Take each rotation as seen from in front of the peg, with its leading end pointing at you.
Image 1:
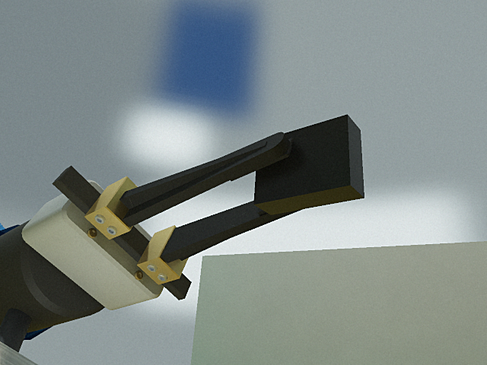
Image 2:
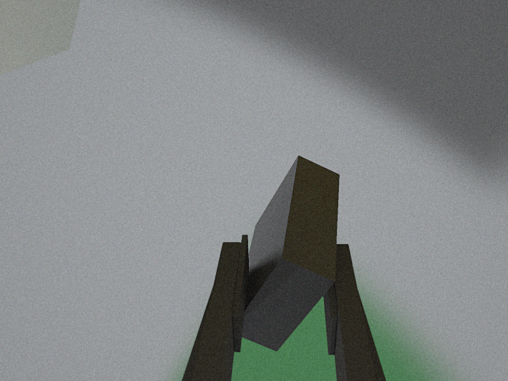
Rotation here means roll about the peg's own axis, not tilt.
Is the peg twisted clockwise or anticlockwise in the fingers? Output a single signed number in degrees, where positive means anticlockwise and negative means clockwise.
+25
